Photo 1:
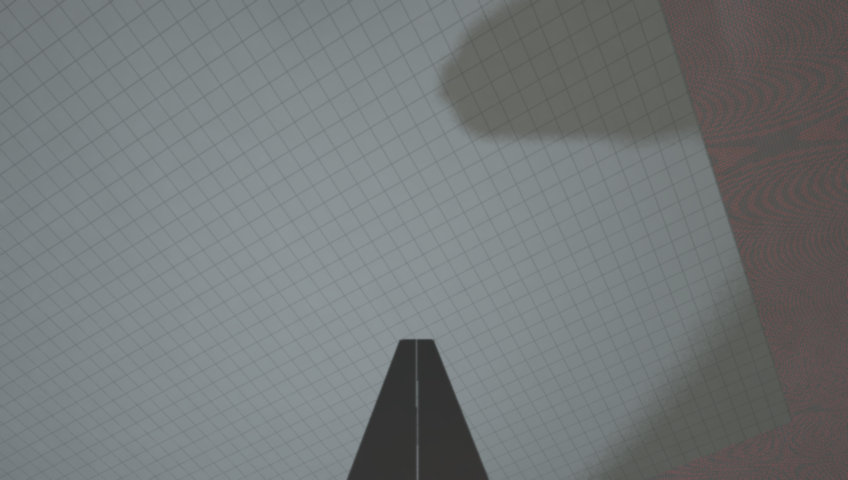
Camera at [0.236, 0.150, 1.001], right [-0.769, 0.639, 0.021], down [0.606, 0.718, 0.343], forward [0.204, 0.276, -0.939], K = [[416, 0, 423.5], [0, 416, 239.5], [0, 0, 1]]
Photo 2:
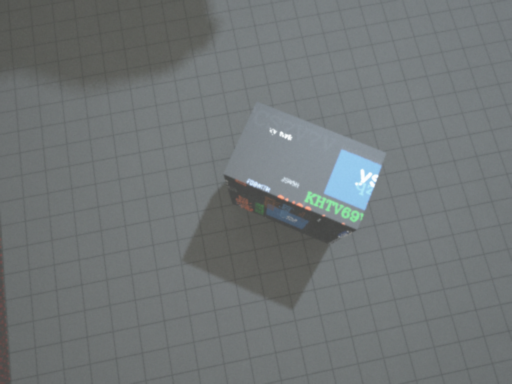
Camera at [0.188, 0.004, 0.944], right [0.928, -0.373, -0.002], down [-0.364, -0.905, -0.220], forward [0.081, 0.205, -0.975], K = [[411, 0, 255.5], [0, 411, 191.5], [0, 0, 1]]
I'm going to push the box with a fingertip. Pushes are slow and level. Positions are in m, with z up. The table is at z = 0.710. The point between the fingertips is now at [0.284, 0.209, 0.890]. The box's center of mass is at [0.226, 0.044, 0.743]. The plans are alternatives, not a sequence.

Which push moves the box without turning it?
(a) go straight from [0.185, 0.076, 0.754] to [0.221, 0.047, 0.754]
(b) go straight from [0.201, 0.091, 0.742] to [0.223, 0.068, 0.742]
(a)

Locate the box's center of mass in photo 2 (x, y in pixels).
[297, 181]

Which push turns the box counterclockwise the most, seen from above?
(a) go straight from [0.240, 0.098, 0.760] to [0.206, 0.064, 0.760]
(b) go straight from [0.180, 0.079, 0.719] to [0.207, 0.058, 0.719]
(a)
